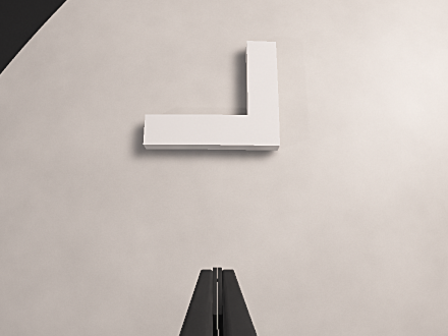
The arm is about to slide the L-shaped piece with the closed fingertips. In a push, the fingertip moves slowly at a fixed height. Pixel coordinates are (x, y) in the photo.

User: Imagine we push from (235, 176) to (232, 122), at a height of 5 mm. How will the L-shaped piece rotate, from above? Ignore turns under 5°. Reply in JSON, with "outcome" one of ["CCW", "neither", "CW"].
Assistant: {"outcome": "neither"}
